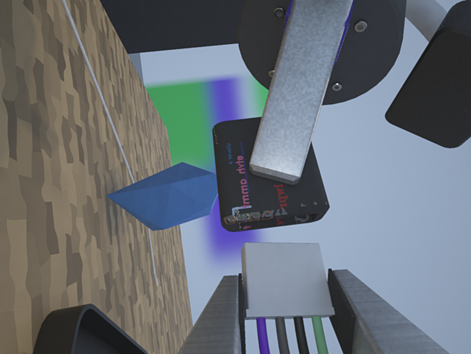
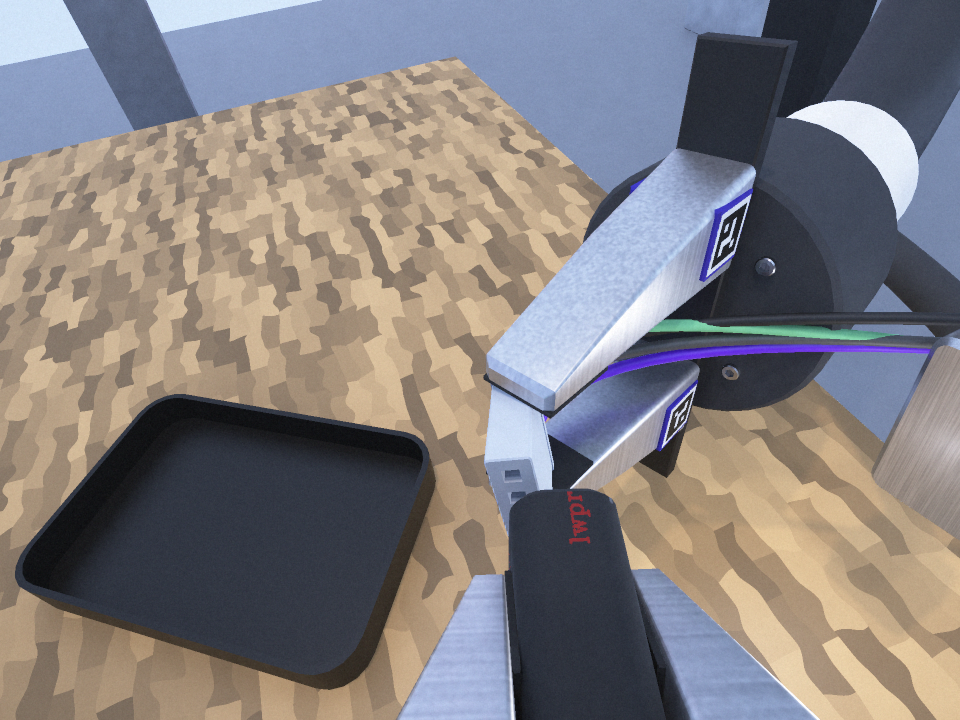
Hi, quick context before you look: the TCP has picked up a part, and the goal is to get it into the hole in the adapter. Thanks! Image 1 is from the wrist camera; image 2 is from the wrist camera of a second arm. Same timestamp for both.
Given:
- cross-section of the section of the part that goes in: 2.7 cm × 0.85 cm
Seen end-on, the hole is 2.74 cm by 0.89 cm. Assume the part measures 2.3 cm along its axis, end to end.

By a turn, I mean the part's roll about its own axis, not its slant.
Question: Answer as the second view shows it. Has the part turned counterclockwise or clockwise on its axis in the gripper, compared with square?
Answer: counterclockwise

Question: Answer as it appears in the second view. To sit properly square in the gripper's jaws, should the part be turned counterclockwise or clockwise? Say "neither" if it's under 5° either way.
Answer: clockwise

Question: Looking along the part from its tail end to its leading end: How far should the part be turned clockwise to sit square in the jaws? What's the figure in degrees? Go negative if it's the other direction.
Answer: -11

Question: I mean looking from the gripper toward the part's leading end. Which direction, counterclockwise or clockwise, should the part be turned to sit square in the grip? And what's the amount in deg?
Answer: counterclockwise, 11°
